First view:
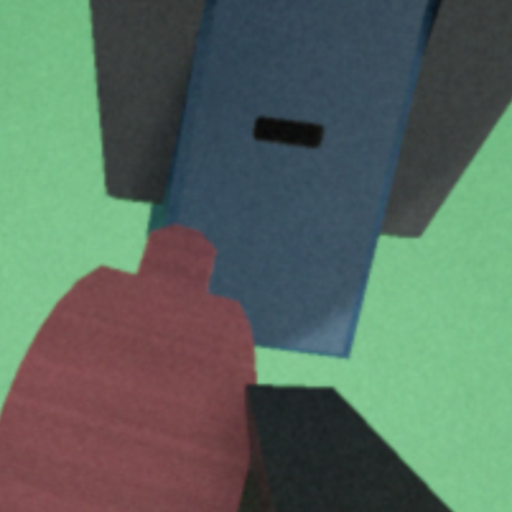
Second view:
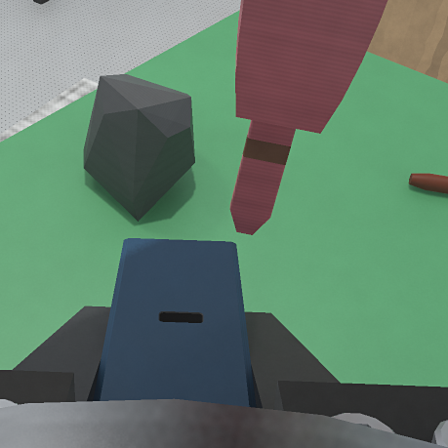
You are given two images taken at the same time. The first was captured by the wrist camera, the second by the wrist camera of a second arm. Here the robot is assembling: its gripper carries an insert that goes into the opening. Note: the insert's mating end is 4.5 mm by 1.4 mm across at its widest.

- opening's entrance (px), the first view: (288, 132)
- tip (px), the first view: (186, 231)
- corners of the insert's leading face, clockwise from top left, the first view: (173, 223), (200, 230), (198, 238), (171, 231)
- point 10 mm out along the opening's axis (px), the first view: (300, 192)
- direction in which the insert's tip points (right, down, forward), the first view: [0.19, -0.44, 0.88]
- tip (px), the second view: (244, 232)
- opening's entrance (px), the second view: (181, 317)
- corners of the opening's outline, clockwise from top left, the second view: (159, 311), (202, 313), (202, 322), (159, 321)
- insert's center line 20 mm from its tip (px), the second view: (292, 52)
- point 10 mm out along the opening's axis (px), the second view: (184, 240)
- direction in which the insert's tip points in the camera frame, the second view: [-0.17, 0.86, 0.48]
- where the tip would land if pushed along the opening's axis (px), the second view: (238, 295)
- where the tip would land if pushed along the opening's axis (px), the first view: (183, 177)

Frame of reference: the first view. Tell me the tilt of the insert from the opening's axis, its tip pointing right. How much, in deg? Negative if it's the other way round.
8

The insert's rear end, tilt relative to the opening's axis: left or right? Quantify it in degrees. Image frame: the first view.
left, 8°

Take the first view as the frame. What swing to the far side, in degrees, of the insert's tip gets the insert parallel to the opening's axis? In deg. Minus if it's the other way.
-1

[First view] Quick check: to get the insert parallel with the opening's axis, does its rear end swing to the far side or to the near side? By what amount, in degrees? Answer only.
far side, 1°

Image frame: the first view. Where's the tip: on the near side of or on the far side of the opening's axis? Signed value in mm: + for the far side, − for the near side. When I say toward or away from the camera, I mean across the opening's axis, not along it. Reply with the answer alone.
2.4

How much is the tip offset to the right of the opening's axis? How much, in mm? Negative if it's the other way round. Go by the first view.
-7.8
